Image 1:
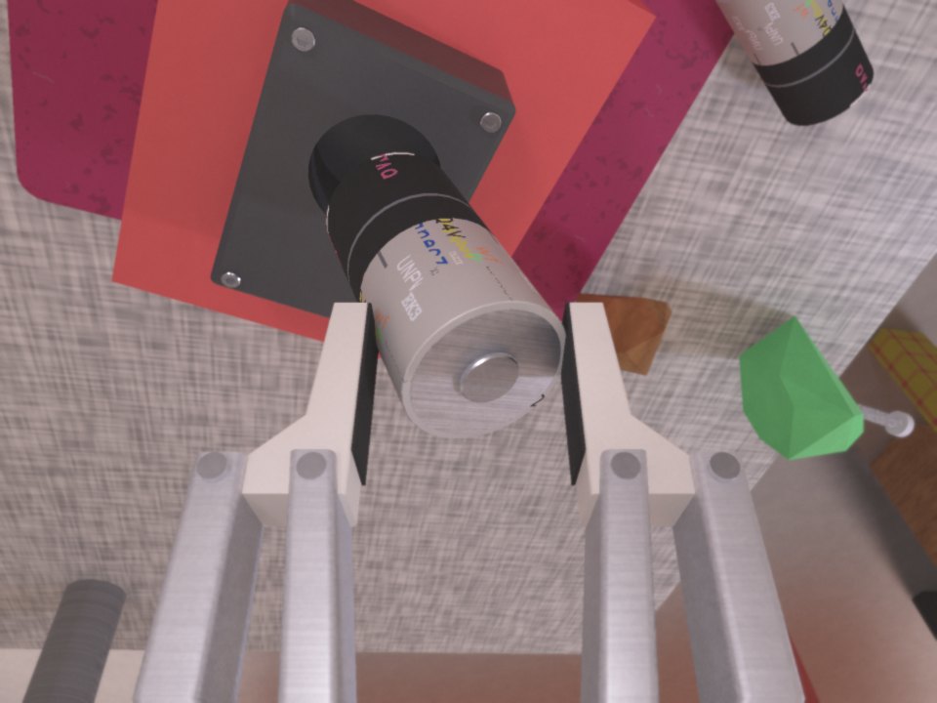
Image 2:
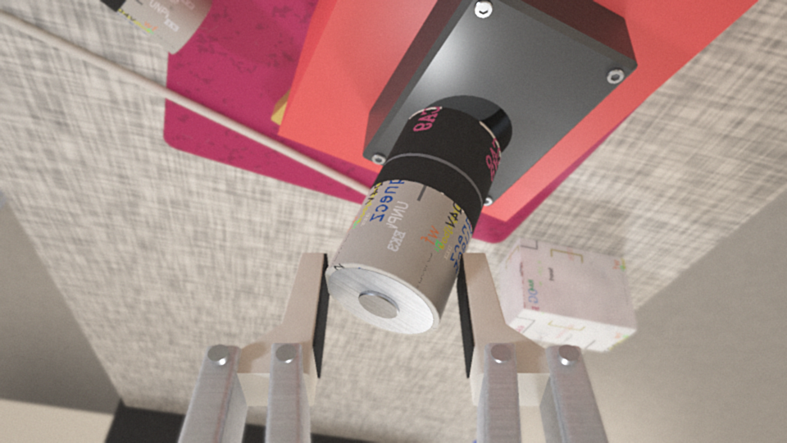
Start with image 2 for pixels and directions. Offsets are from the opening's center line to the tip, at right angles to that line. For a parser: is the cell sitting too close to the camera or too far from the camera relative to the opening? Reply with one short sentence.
It is too close to the camera.
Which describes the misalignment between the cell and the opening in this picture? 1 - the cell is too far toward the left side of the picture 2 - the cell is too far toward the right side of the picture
1
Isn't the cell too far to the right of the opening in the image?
No
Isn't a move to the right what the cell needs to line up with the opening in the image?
Yes
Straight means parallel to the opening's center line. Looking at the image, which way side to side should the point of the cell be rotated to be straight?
Left
